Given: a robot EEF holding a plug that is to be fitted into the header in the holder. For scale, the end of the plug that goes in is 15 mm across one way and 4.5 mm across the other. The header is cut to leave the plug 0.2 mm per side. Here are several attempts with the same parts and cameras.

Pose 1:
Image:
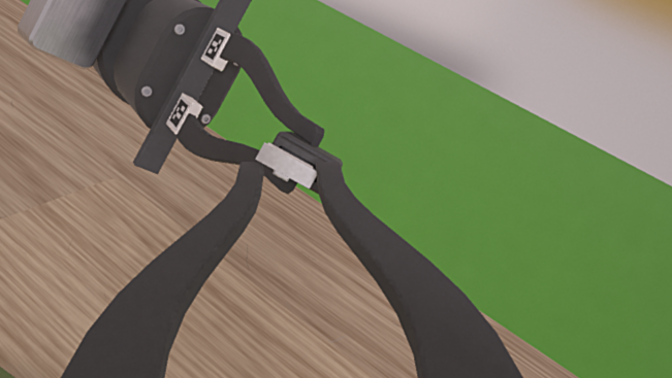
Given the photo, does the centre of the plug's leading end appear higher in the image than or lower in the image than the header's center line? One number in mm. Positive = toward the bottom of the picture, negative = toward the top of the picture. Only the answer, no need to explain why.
-1.2

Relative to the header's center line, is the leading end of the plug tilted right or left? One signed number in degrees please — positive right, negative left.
-8.8

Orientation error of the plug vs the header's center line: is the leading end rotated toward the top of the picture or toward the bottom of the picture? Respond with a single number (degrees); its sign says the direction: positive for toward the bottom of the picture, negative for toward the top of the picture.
-2.1

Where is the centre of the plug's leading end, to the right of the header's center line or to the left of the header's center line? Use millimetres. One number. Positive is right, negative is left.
-2.2
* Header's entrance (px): (297,164)
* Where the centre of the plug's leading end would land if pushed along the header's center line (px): (290,160)

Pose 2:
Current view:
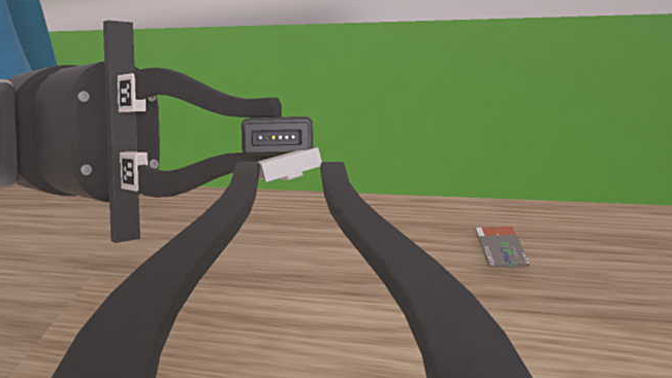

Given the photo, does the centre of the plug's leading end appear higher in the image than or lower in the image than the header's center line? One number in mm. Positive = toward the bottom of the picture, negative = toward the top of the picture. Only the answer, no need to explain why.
7.6

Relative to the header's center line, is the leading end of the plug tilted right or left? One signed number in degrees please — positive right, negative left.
-17.3

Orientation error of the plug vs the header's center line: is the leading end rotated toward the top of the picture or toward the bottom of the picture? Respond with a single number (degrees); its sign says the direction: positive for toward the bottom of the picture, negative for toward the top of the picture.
4.6

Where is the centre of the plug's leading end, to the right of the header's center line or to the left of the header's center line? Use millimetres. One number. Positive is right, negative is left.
0.2
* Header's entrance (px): (276,137)
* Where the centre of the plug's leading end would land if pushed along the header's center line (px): (277,162)

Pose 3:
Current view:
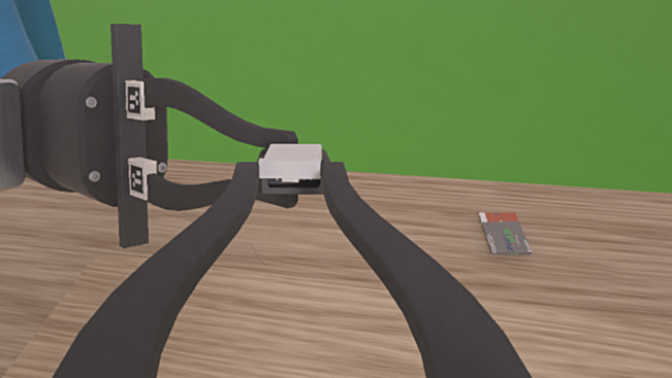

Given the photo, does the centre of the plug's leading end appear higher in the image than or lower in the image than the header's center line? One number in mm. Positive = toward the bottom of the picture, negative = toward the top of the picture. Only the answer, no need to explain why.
-8.8

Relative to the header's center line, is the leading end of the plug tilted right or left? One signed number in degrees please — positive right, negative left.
7.2

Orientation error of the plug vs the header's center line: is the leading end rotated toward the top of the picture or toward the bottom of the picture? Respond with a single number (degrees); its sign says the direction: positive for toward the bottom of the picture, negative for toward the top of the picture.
-10.5

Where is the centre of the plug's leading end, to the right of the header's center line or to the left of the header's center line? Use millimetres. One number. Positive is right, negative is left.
0.6
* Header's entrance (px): (293,179)
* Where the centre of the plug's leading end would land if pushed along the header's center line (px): (295,150)

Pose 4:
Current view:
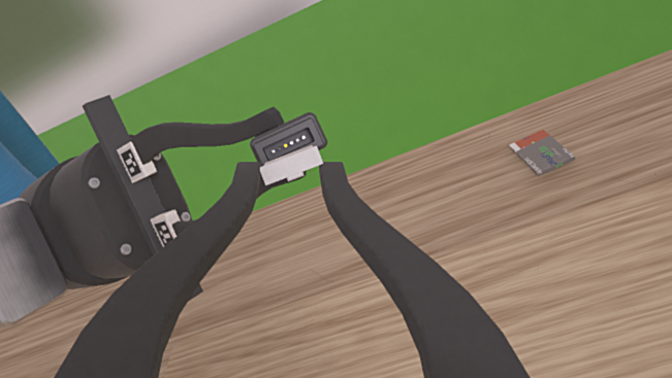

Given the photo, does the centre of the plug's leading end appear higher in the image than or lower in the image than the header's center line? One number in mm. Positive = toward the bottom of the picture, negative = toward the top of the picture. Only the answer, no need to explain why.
4.7

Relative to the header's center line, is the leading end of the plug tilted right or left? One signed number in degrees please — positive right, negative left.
0.0

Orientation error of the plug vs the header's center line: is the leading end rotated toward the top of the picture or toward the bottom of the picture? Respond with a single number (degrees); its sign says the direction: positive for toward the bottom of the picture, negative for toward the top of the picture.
0.0

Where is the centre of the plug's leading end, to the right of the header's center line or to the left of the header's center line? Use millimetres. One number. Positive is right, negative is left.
0.7
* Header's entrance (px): (288,144)
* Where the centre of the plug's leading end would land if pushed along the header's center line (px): (291,160)
